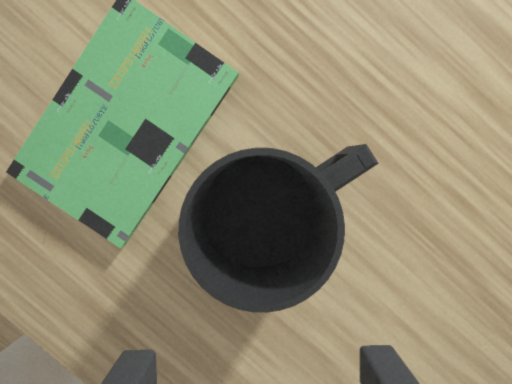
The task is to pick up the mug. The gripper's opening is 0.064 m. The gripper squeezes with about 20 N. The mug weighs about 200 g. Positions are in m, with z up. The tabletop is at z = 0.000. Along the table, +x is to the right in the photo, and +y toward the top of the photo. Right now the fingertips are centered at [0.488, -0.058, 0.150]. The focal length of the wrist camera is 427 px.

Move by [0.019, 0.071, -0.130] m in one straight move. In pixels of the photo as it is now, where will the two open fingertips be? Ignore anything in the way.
[234, 151] and [339, 149]

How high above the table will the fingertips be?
0.021 m

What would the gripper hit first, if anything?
The mug

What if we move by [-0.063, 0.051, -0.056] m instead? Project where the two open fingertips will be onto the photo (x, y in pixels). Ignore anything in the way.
[39, 194] and [185, 191]

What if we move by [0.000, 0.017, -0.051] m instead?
[183, 272] and [330, 270]
